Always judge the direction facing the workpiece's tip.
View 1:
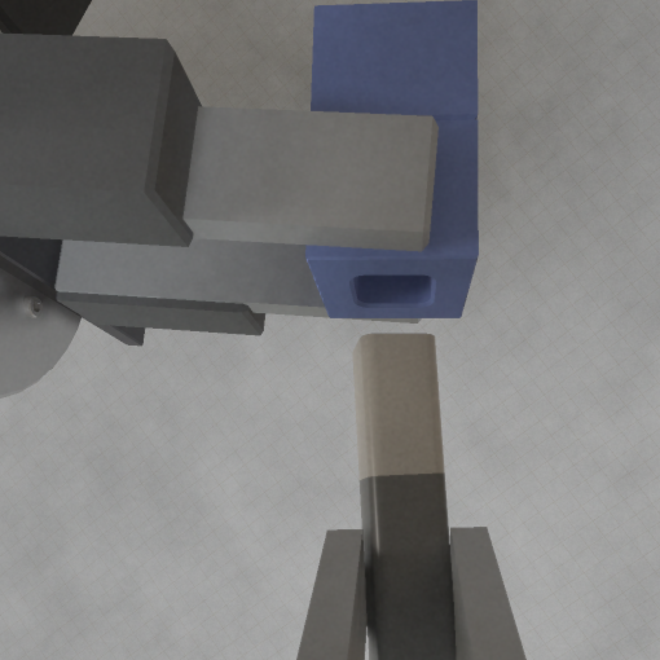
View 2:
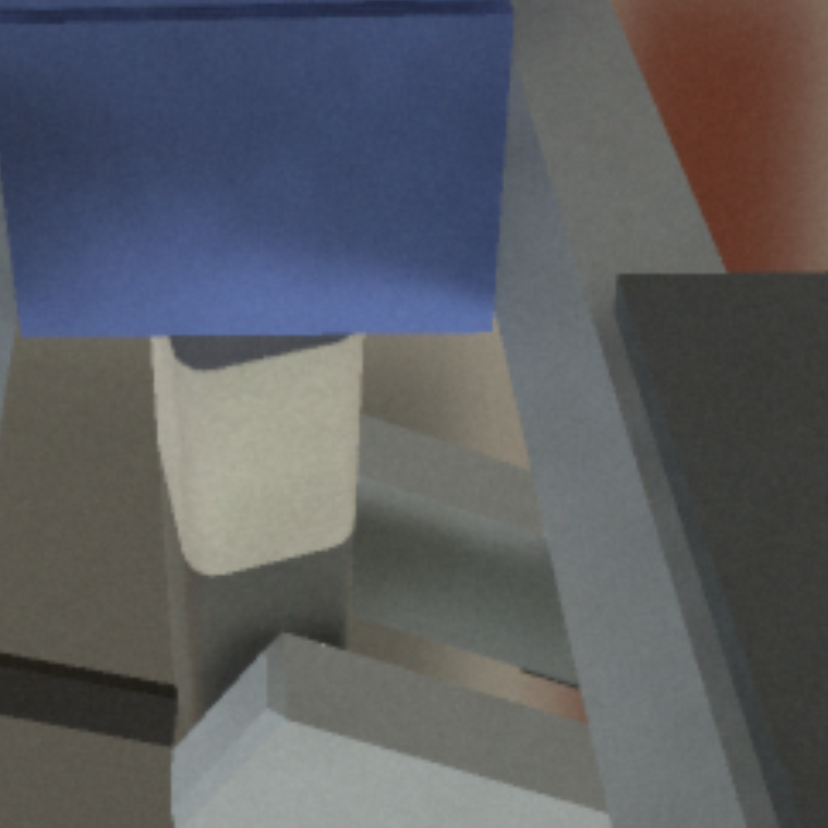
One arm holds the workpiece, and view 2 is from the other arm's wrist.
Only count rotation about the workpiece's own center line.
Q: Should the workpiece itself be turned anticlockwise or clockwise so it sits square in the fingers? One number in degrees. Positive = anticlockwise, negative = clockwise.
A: -14
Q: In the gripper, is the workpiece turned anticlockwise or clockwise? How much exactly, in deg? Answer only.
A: 14° anticlockwise
